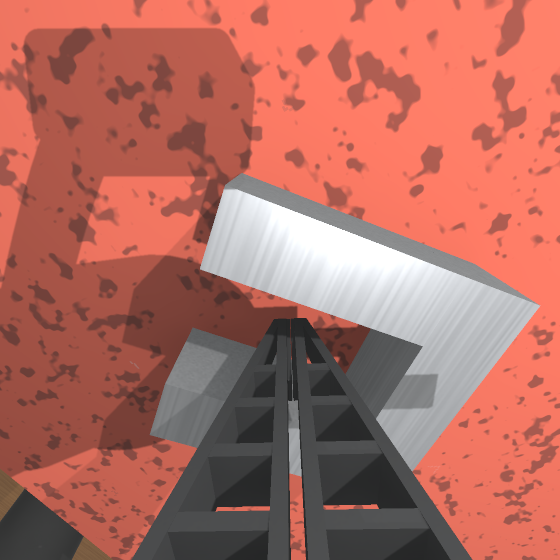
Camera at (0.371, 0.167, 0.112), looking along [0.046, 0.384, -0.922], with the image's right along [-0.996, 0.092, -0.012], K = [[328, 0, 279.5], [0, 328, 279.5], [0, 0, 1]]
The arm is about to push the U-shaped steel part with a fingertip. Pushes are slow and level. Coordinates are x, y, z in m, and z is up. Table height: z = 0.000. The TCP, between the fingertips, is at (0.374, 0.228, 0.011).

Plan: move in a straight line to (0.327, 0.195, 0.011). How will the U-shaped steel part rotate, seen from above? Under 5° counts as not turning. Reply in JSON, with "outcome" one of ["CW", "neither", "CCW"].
{"outcome": "CW"}

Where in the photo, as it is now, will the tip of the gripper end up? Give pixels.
(434, 222)

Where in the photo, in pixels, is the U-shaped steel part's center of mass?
(335, 350)

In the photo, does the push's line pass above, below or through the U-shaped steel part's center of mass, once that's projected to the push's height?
Above it
